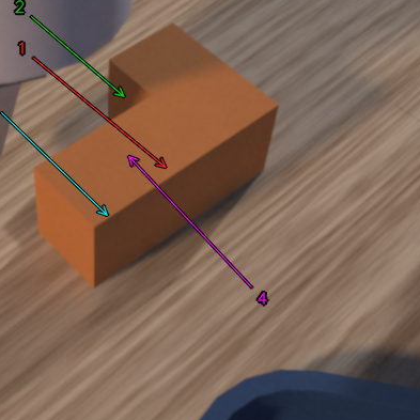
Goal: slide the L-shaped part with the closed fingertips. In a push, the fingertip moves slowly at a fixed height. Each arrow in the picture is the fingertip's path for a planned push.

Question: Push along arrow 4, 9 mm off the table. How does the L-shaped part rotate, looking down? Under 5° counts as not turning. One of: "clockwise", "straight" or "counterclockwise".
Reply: clockwise
